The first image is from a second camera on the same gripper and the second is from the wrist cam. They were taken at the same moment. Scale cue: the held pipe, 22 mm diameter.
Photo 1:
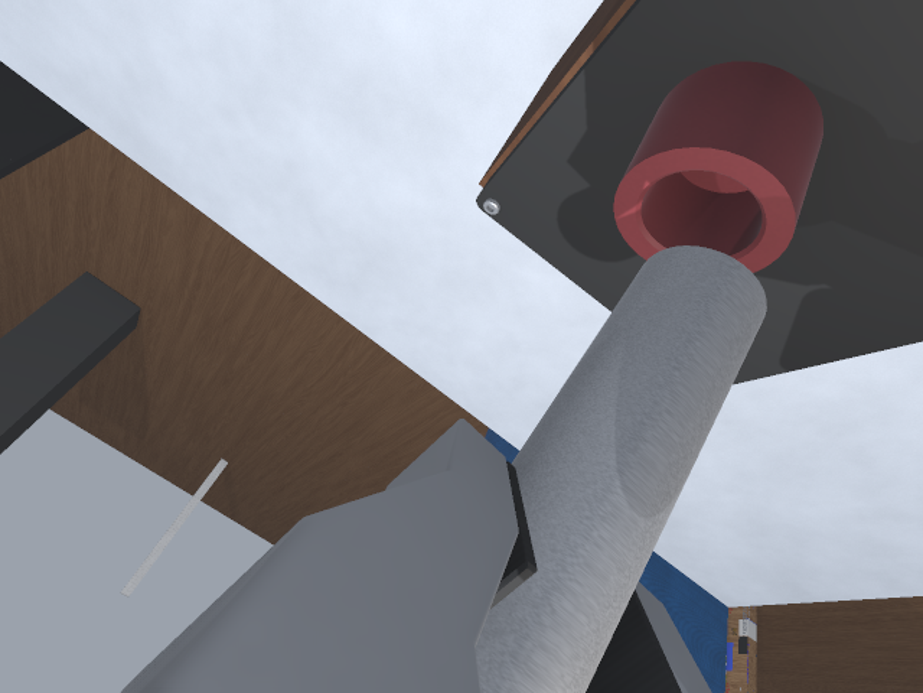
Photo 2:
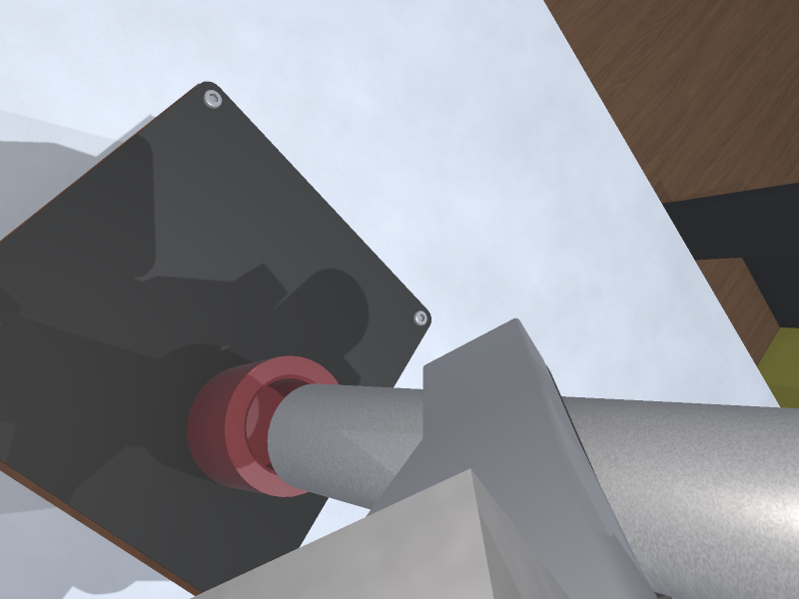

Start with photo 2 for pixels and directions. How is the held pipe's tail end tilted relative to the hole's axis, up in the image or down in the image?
down

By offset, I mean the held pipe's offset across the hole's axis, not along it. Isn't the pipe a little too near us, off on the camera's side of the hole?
Yes

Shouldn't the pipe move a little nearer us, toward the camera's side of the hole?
No

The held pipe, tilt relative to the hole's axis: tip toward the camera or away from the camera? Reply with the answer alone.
toward

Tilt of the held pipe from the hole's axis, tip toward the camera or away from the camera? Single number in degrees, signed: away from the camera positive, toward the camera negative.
-6.1
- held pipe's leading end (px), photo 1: x=698, y=296
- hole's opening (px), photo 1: x=697, y=220
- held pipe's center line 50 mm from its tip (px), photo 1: x=562, y=534
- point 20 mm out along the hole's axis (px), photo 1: x=666, y=295
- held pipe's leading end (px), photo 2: x=313, y=435
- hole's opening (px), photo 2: x=291, y=424
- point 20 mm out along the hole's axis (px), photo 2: x=334, y=423
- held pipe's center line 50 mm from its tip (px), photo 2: x=506, y=467
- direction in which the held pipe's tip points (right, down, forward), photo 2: [-0.69, 0.08, 0.72]
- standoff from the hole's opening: 20.3 mm
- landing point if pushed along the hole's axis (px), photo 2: x=271, y=435
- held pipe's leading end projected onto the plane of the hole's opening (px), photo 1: x=728, y=217

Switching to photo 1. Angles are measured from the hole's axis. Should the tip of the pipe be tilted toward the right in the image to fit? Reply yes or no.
no
